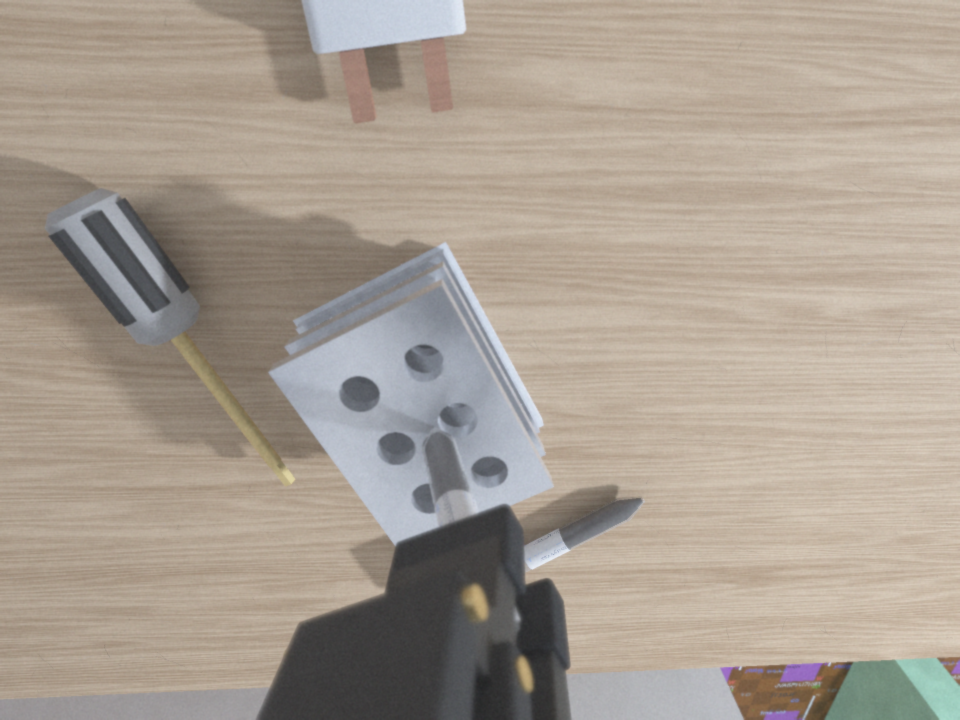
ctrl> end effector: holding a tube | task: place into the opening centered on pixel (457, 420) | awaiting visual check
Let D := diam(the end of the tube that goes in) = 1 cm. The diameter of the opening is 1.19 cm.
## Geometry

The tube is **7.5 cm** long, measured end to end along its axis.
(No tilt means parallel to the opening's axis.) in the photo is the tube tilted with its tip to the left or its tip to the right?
left
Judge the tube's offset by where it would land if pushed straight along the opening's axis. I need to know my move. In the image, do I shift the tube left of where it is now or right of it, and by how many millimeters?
Right of it, 6.9 mm
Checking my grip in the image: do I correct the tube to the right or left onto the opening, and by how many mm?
Right, 6.9 mm
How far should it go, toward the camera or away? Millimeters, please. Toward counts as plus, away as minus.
+3.6 mm
